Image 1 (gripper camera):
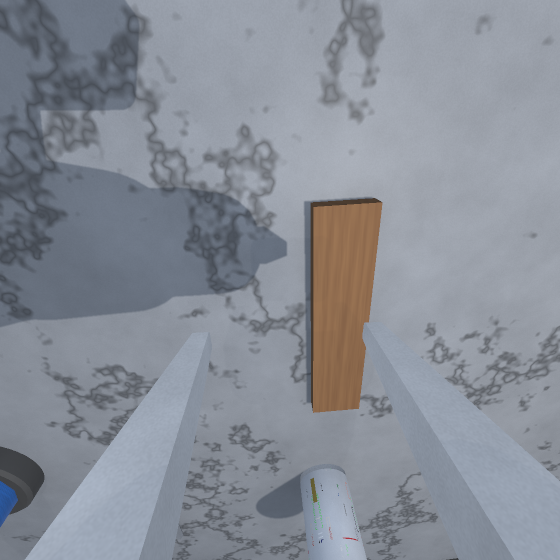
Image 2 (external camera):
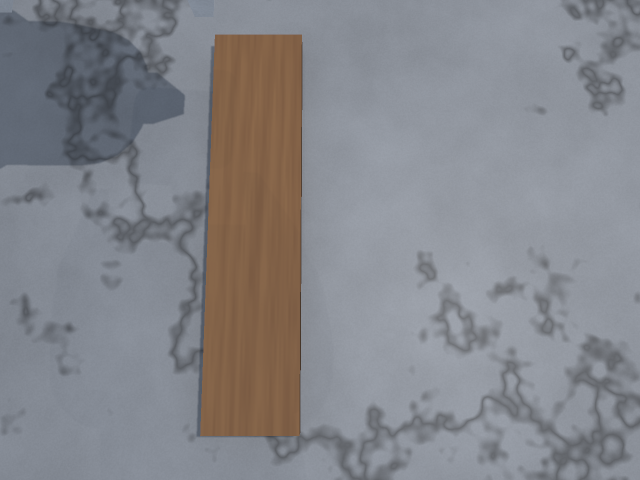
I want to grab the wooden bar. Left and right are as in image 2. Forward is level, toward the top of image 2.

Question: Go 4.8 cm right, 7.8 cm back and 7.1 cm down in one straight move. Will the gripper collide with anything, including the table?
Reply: No.
